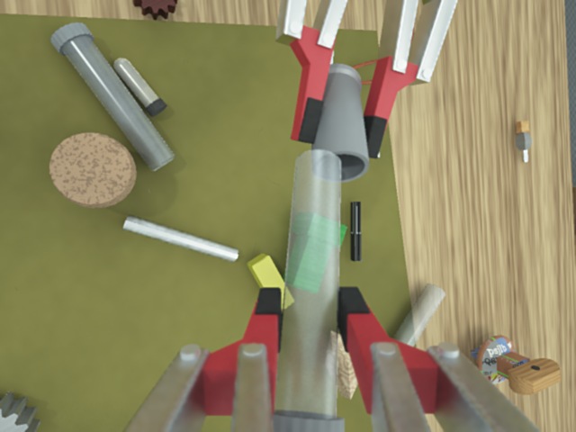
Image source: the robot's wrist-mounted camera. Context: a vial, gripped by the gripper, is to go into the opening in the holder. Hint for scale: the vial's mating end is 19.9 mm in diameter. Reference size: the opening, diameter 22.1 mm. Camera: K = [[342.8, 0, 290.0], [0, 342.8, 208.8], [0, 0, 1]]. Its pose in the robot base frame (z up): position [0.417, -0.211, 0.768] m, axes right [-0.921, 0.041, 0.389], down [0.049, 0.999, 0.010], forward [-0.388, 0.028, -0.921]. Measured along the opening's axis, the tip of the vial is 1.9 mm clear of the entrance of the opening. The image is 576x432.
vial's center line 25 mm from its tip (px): (315, 212)

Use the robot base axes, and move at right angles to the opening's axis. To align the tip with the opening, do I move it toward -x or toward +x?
-x
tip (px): (318, 161)
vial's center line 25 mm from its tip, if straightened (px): (321, 212)
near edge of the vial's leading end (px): (316, 149)

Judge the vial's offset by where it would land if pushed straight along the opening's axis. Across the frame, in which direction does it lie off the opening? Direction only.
left

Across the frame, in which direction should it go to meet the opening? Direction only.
right
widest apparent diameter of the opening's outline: 48 px
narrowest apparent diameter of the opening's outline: 26 px
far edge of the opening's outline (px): (340, 180)
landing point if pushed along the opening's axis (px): (318, 158)

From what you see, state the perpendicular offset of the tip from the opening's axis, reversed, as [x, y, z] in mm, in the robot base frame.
[-12.7, 4.2, -2.4]
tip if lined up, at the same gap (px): (340, 171)
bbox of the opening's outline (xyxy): [316, 154, 364, 180]

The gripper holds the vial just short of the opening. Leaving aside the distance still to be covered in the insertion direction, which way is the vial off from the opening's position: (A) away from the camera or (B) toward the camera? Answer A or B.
B
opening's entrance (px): (340, 168)

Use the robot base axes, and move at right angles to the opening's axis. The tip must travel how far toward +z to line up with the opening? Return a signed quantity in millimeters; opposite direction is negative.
-2
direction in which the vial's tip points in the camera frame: [0.08, -0.89, 0.44]
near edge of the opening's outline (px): (340, 154)

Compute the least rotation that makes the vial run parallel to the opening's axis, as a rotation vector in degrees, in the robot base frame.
[2, -2, 4]
